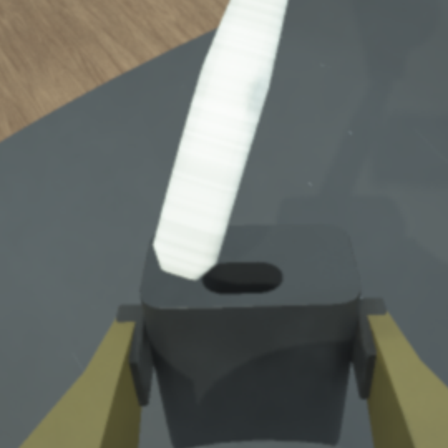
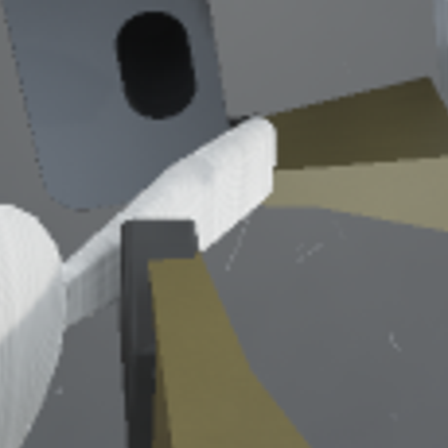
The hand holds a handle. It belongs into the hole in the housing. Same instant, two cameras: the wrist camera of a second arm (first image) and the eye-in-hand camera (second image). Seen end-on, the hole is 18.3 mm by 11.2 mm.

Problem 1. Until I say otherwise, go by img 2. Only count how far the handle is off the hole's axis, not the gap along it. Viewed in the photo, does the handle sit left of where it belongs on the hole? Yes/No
No
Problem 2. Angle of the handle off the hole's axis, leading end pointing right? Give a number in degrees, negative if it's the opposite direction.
19
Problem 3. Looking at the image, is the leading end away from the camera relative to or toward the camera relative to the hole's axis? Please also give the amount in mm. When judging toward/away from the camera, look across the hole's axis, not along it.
Away, 12.7 mm
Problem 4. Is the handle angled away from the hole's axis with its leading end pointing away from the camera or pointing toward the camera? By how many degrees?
Away, 20°
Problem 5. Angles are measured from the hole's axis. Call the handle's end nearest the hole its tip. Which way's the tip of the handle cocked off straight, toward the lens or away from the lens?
Away
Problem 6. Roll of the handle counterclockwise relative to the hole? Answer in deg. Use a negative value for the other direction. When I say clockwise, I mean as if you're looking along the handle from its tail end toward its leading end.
-10
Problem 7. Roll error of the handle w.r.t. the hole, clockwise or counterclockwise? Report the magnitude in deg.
Clockwise, 10°
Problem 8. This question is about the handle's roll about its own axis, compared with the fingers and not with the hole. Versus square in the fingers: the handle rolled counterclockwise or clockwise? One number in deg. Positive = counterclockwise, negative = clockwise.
-3
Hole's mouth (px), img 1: (242, 277)
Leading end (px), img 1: (179, 272)
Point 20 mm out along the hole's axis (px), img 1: (239, 201)
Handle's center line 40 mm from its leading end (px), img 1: (238, 68)
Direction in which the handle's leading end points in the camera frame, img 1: [-0.29, 0.92, 0.26]
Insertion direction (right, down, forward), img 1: [-0.01, 0.79, 0.62]
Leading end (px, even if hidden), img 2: (262, 154)
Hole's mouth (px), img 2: (156, 65)
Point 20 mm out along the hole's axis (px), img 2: (165, 121)
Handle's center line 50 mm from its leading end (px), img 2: (148, 237)
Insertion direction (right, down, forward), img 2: [-0.05, -0.40, 0.91]
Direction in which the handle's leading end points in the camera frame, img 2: [0.35, -0.15, 0.93]
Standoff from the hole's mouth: 12.5 mm
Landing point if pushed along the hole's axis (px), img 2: (251, 119)
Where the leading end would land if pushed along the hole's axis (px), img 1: (185, 319)
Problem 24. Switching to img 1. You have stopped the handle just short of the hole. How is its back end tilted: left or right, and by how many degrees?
Right, 19°
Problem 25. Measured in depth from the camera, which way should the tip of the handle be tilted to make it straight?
Away from the camera
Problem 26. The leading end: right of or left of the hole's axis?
Left
